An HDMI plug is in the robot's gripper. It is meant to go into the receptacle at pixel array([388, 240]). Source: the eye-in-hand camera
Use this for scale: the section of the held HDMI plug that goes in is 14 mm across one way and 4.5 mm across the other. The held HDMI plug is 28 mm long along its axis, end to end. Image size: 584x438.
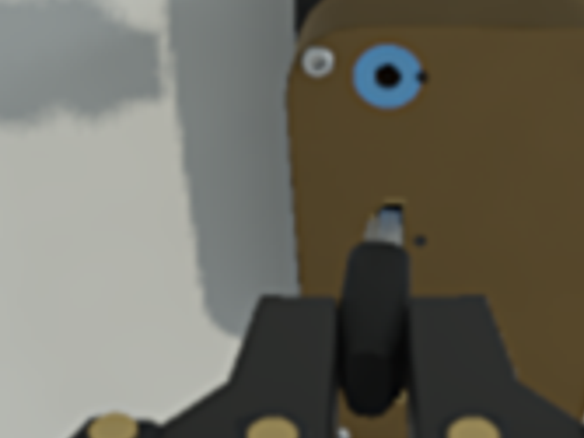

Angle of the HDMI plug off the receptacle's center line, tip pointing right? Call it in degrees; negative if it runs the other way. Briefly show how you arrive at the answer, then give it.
Tip at (383, 253)
20 mm back along its center line: (372, 344)
If it were straight, that would be at (379, 348)
The difference has a component of 7.3 px left
At about 8.33 px/mm, that's 7.3 / 8.33 = 0.9 mm
Its tail end leans asin(0.9 / 20) = 3° that way, so its tip points right
So: 3
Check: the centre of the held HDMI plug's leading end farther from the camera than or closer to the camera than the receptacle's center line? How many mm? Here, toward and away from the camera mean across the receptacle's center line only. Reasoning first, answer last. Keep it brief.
Tip at (383, 253), receptacle at (388, 240)
Gap along the axis ≈ 22.6 mm
Pushed straight in, it lands at (387, 172)
Its miss has a component of 67.4 px closer to the camera
Scale that way ≈ 5.18 px/mm
Offset = 67.4 / 5.18 = 13.0 mm
So: 13.0 mm closer
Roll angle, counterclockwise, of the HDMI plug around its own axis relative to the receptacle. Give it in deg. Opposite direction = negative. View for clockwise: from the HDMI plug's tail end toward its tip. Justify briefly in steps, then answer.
Across its tip, its midline runs from (367, 252) to (400, 254)
Matched to the receptacle, that would run from (367, 253) to (400, 254)
So it's rolled about 1° clockwise
So: -1
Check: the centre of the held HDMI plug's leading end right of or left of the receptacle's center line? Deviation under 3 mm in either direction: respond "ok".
ok
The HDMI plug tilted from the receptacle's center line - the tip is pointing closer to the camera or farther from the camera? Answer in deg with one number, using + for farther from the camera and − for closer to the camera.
1
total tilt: 3°
